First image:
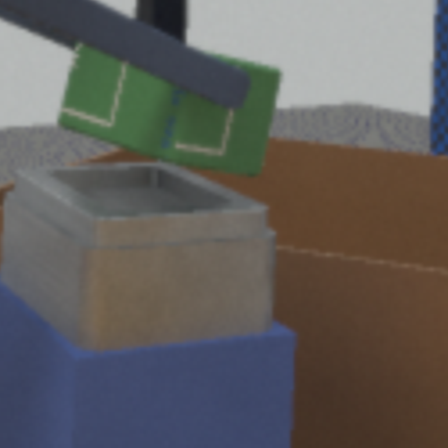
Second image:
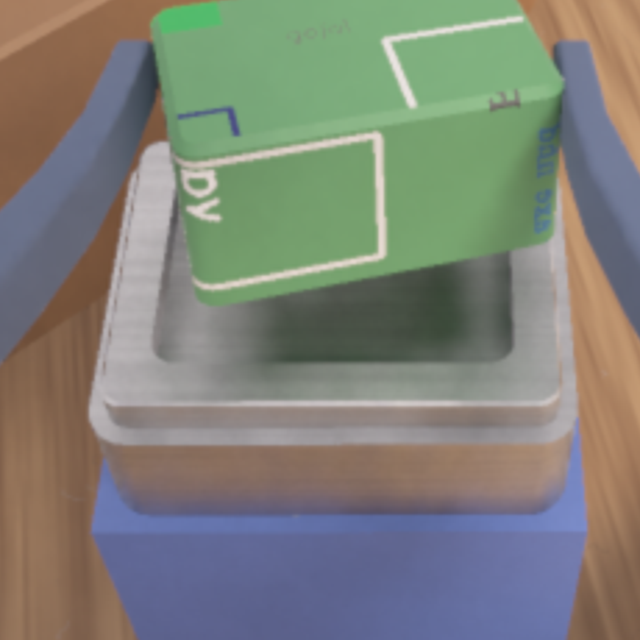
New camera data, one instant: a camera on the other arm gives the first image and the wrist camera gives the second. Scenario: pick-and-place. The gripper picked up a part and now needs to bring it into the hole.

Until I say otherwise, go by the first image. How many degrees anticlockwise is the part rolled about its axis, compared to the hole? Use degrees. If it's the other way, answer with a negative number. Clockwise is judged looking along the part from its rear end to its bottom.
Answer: 15

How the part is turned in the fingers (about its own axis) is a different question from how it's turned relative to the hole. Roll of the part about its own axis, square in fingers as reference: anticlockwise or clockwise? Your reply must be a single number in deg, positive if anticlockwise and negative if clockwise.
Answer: 15

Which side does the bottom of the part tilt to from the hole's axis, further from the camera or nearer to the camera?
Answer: Nearer

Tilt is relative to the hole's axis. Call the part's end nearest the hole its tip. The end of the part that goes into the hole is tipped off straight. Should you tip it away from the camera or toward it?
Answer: away

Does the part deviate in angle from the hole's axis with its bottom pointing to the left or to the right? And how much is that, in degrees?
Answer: Left, 10°

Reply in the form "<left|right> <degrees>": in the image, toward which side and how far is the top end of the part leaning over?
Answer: right 10

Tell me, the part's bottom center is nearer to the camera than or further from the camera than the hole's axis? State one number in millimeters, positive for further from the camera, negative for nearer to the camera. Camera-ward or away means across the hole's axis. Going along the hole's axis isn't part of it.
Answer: -1.3

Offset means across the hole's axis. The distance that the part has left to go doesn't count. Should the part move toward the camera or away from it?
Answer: away
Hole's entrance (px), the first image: x=135, y=186
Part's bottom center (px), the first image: x=155, y=151
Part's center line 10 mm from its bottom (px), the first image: x=166, y=102
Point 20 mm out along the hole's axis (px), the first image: x=140, y=88
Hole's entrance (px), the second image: x=337, y=261
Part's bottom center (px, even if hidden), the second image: x=358, y=202
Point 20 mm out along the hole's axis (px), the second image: x=327, y=154
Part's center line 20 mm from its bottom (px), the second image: x=351, y=60
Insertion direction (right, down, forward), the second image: [0.00, 0.67, 0.74]
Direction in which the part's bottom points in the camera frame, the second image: [0.01, 0.81, 0.59]
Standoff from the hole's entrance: 7.6 mm
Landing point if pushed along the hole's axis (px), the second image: x=360, y=241
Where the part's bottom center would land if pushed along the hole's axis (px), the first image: x=153, y=188

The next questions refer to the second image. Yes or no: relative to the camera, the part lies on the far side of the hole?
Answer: Yes

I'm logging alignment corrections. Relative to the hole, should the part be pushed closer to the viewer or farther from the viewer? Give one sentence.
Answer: It should be pushed closer to the viewer.
